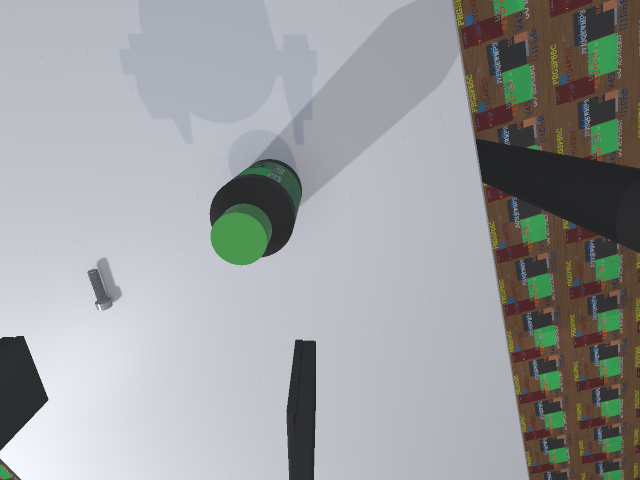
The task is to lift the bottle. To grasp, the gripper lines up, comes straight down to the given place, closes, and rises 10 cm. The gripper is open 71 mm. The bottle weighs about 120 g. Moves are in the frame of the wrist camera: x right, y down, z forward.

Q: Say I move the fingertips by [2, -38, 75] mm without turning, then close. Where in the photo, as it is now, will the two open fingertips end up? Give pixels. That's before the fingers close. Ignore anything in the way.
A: [170, 233] and [311, 235]

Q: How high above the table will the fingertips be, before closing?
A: 104 mm

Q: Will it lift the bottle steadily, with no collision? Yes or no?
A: Yes

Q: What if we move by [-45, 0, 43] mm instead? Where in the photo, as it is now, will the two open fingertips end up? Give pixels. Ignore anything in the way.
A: [17, 327] and [192, 329]

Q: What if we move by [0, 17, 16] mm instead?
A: [79, 401] and [299, 404]

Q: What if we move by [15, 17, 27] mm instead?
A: [144, 385] and [343, 388]

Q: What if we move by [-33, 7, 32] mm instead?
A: [22, 354] and [213, 357]

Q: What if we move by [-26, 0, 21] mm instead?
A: [12, 344] and [222, 346]

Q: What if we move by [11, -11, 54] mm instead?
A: [169, 295] and [331, 297]

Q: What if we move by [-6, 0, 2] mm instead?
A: [23, 365] and [274, 368]
